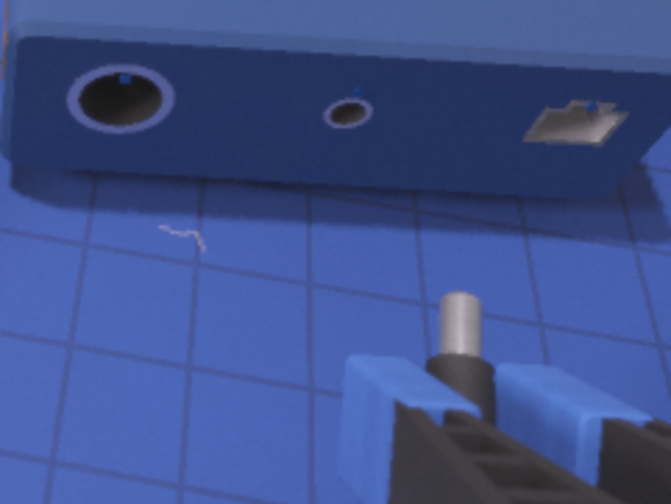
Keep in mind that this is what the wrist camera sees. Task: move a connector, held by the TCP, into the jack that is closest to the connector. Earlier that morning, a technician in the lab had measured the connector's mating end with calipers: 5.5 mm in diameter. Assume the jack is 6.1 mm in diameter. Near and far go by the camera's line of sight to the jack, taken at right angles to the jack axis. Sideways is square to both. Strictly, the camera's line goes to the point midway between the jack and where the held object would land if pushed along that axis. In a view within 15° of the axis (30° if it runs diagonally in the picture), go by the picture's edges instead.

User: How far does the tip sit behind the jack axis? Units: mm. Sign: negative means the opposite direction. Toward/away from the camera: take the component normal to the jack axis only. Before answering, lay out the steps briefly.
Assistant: Tip at (460, 298), jack at (347, 113)
Gap along the axis ≈ 39.3 mm
Pushed straight in, it lands at (403, 87)
Its miss has a component of 13.5 px toward the viewer
Scale that way ≈ 3.64 px/mm
Offset = 13.5 / 3.64 = 3.7 mm
So: -3.7
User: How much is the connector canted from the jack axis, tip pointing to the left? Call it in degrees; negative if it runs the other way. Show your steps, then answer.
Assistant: Tip at (460, 298)
10 mm back along its center line: (460, 362)
If it were straight, that would be at (478, 364)
The difference has a component of 17.6 px to the left
At about 7.98 px/mm, that's 17.6 / 7.98 = 2.2 mm
Its back end leans asin(2.2 / 10) = 13° that way, so its tip points to the right
So: -13
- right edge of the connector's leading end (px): (475, 298)
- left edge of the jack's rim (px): (329, 117)
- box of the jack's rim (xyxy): [329, 102, 366, 124]
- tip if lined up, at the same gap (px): (393, 320)
